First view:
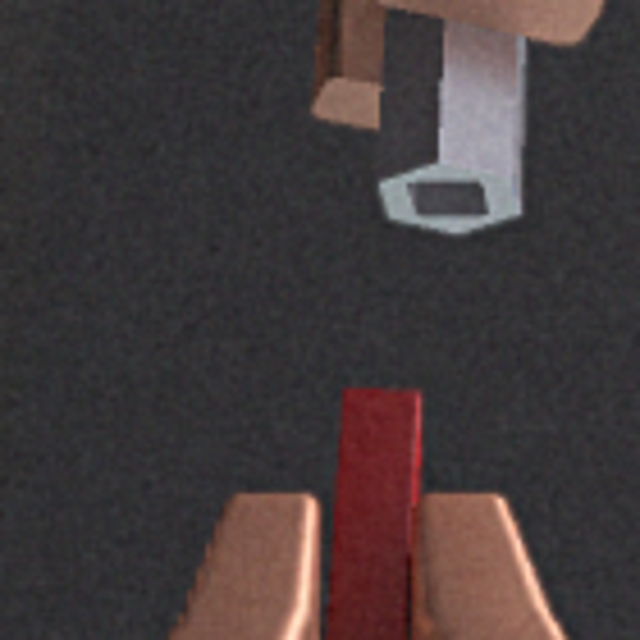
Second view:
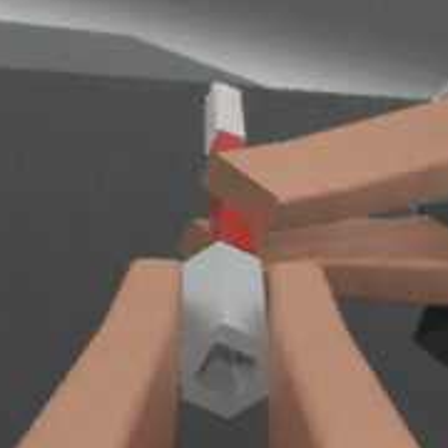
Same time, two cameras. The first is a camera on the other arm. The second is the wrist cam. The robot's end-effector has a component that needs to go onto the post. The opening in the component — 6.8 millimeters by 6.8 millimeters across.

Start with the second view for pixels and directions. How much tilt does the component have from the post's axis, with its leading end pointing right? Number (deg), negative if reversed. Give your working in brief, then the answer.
Leading end at [222, 281]
20 mm back along its center line: [224, 338]
If it were straight, that would be at [224, 338]
The difference has a component of 0.0 px left
At about 7.02 px/mm, that's 0.0 / 7.02 = 0.0 mm
Its rear end leans asin(0.0 / 20) = 0° that way
So: 0

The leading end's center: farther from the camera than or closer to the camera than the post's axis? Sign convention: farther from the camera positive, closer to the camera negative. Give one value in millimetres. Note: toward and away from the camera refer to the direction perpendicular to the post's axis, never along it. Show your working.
The second view: leading end at [222, 281], post at [233, 261]
The first view: leading end at [448, 199], post at [382, 404]
Let g be the gap along the axis, d the offset away from the second view's camera, and s the offset to the right in the second view
s ≈ -2.0 mm
In the second view it looks 3.1 mm out along the axis: 0.39 g + 0.92 d + 0.01 s = 3.1
In the first view it looks 18.8 mm out along the axis: 0.92 g + 0.13 d + 0.37 s = 18.8
Solving: g = 22.1 mm, d = -6.0 mm
So: -6.0

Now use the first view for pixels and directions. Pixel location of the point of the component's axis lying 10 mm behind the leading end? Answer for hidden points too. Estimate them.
[452, 103]

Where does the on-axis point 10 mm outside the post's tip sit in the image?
[388, 297]

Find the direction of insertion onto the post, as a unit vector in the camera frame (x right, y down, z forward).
[-0.06, 0.88, -0.48]

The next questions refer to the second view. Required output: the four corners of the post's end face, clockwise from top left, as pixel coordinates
[223, 239], [256, 251], [243, 282], [210, 270]

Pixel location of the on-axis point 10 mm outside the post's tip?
[234, 284]

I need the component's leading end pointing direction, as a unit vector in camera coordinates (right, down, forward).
[-0.04, -0.25, 0.97]

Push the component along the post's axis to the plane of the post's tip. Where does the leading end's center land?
[220, 230]

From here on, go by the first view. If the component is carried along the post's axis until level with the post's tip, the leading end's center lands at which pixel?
[437, 426]
